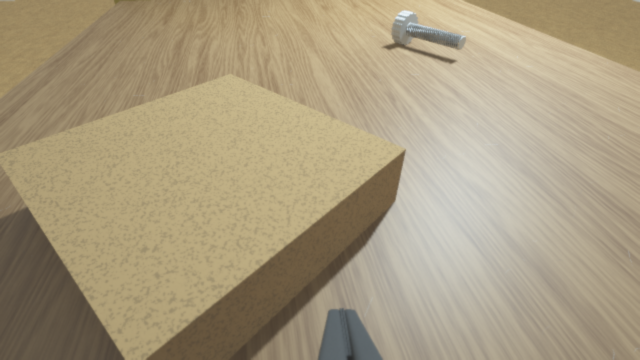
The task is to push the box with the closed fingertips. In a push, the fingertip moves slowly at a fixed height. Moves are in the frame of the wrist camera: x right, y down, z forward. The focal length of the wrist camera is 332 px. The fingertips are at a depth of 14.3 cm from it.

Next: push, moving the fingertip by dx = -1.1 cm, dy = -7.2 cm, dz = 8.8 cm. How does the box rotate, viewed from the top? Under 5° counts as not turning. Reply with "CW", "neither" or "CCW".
CCW

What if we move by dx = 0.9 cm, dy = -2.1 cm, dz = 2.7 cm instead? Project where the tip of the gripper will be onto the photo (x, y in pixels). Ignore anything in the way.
(355, 251)

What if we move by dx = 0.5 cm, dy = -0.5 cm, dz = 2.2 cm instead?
(348, 287)

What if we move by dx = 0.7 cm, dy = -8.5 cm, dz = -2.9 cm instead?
(366, 99)

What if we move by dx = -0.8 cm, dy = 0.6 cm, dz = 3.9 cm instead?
(322, 296)
